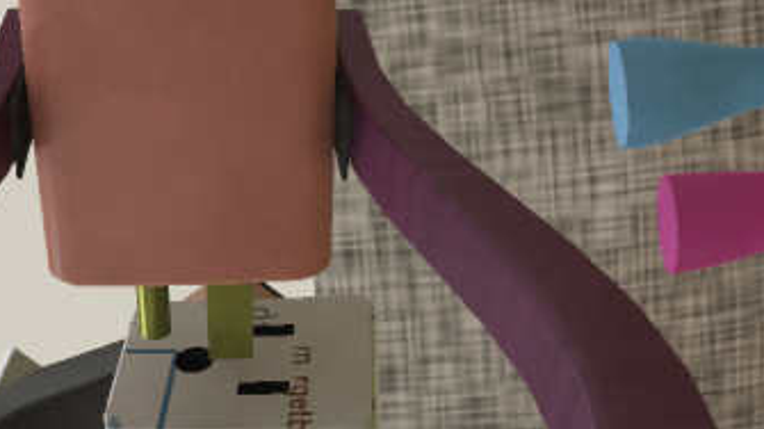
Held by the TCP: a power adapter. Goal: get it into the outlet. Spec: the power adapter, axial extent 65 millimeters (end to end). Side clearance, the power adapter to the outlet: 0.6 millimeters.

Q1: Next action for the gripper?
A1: Tilt the power adapter's tail end 6.1° left and 2.1° to the near side, pivoting on its tip. Turn it 7.8° clockwise, as seen from its tail end. Move the power adapter 5 mm right and 1 mm to the near side. Then push it straight in.
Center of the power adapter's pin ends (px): (195, 331)
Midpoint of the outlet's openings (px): (232, 359)
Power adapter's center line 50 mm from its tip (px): (180, 19)
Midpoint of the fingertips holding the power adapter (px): (183, 35)
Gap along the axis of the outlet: 6 mm
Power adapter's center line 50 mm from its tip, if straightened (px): (139, 30)
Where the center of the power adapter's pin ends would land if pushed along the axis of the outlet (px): (200, 358)
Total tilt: 6.4°
